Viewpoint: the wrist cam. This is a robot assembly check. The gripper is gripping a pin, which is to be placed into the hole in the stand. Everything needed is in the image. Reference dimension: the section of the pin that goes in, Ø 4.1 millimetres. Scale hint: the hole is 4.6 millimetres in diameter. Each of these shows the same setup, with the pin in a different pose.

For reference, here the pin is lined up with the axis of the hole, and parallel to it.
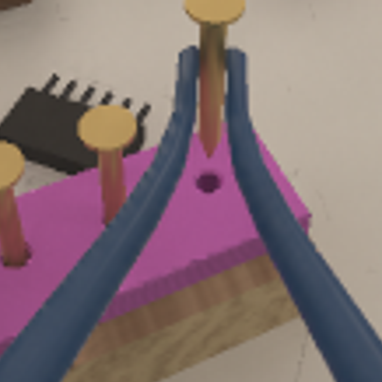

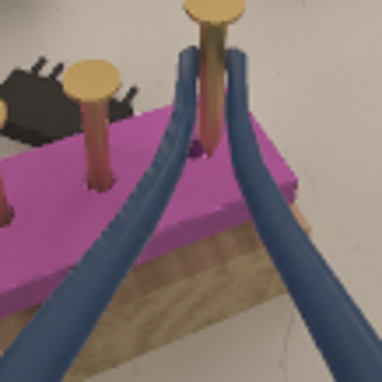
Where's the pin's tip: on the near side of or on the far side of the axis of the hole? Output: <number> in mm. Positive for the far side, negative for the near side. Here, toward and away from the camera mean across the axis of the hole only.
-3.2

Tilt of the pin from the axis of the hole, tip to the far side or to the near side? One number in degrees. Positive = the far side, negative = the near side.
2

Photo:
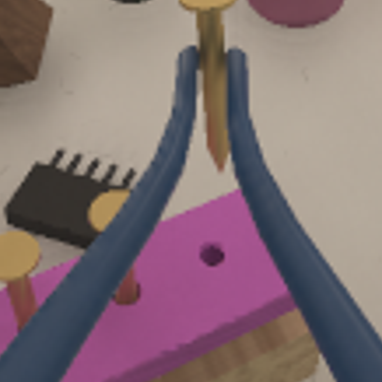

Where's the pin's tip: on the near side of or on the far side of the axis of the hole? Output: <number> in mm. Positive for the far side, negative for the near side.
-0.2

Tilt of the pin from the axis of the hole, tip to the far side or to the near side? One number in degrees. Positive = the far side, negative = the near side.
-6

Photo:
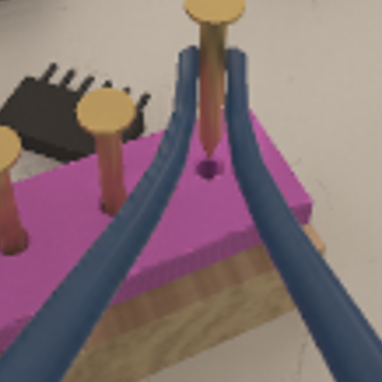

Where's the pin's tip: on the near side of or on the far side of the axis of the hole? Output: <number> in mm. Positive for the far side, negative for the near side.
-0.1

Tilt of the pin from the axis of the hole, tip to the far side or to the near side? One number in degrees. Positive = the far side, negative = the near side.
0

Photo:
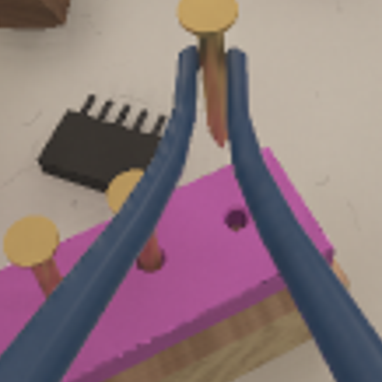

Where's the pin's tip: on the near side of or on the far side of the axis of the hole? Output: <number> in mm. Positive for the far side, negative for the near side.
3.8

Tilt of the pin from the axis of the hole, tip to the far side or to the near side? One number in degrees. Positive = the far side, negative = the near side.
0

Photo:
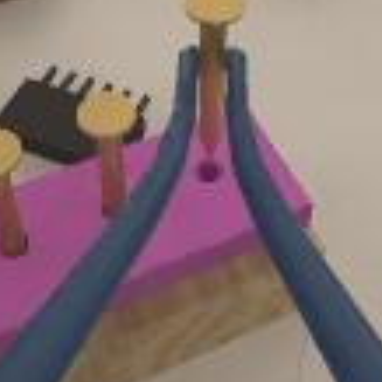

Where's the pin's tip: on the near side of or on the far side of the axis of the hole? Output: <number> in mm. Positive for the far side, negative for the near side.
0.0

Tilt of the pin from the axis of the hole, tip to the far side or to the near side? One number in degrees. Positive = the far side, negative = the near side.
0

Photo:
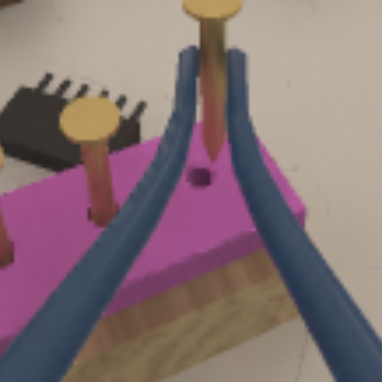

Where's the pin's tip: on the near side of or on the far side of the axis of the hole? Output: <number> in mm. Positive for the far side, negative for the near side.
1.2

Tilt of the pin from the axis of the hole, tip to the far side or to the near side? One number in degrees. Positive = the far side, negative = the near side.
-2

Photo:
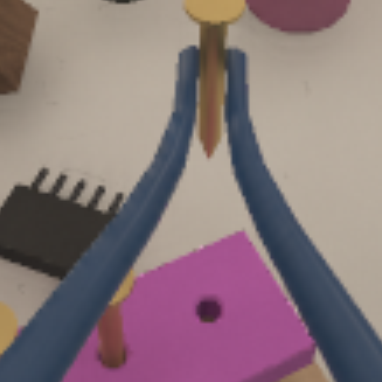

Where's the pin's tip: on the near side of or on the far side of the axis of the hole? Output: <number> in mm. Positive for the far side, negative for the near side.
19.4

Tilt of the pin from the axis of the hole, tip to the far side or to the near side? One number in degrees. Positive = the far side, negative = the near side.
0
